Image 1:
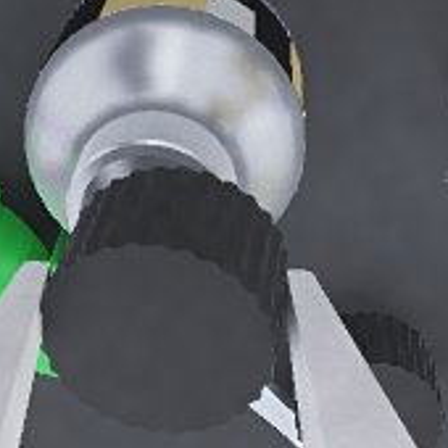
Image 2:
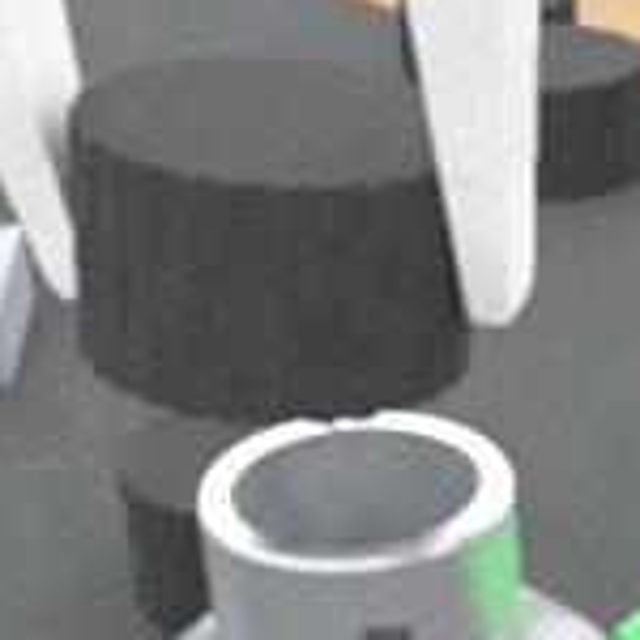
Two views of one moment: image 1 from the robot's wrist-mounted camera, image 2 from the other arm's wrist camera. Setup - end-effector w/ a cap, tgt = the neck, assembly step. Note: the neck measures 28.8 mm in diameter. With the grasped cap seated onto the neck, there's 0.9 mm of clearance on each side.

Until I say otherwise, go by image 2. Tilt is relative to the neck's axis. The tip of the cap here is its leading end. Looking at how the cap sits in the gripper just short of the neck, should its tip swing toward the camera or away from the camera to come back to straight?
Its tip should swing 2.3° away from the camera.
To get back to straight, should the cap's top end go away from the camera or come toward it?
Toward
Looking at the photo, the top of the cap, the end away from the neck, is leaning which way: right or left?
right
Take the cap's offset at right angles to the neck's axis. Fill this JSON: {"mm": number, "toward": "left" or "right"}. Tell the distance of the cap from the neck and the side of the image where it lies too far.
{"mm": 5.7, "toward": "left"}
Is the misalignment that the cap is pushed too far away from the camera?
Yes
